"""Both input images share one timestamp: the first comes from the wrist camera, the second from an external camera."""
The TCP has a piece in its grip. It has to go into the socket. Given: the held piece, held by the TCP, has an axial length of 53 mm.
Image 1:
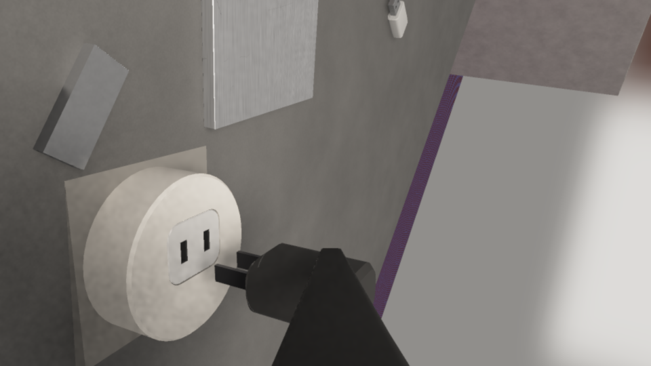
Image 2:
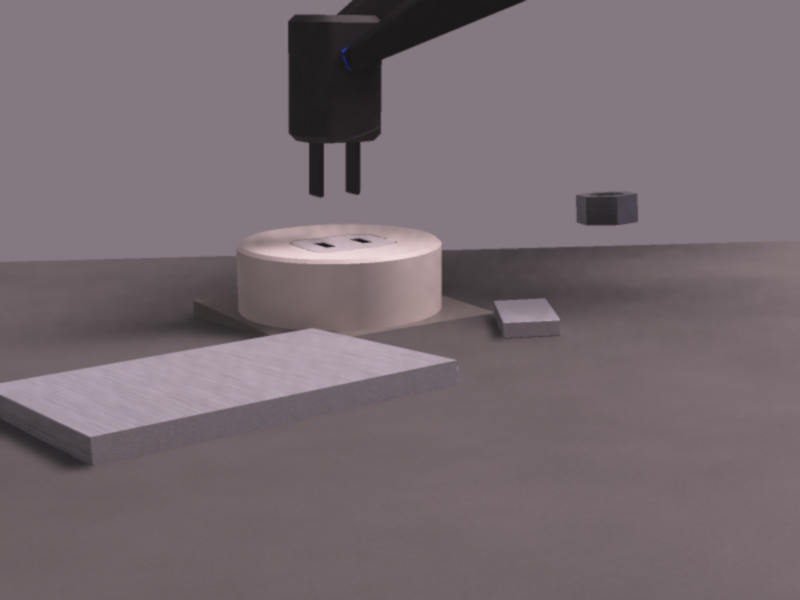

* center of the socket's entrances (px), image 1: (195, 245)
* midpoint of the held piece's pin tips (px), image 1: (226, 265)
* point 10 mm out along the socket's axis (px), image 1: (217, 251)
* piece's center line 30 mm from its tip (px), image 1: (298, 284)
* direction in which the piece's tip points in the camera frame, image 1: [-0.89, -0.14, 0.43]
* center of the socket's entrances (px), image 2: (343, 242)
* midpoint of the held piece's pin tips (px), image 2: (334, 195)
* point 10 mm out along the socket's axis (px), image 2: (342, 210)
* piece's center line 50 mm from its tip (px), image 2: (335, 26)
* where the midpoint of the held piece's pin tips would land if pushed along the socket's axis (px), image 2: (335, 240)
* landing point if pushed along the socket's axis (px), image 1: (196, 257)

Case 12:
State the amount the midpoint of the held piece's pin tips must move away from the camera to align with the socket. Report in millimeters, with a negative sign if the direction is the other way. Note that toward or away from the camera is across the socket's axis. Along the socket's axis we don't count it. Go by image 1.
-2.2

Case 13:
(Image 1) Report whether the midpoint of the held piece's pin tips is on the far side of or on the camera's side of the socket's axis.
far side
